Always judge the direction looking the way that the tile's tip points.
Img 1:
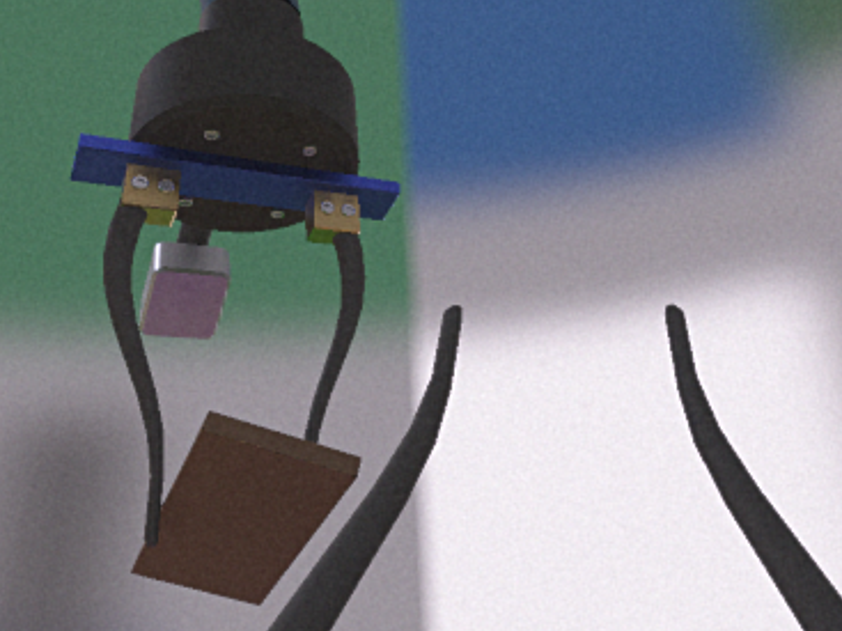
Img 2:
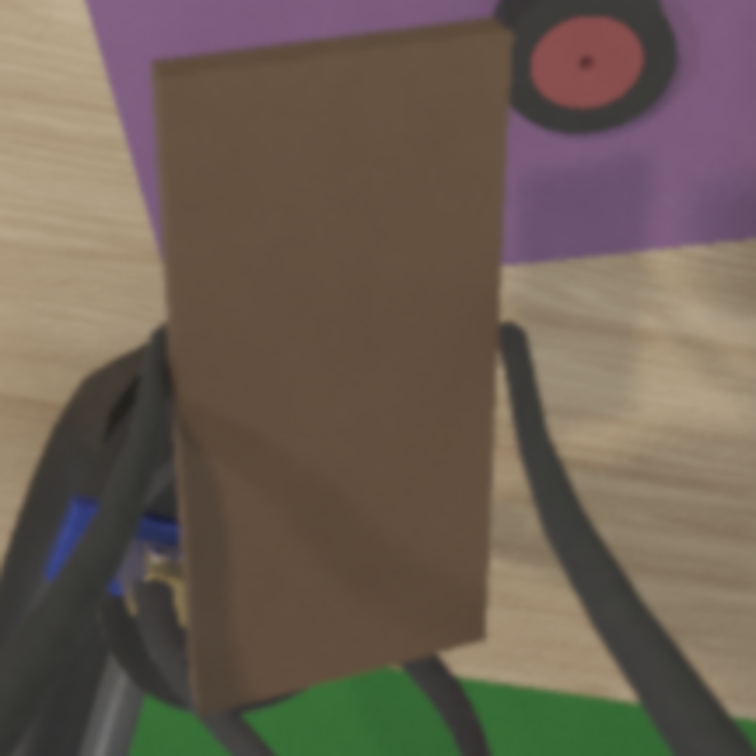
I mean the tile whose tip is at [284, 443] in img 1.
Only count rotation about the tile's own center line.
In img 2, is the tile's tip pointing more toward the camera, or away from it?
away
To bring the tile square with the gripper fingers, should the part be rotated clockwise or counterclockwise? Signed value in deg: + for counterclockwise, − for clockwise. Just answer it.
-17.6
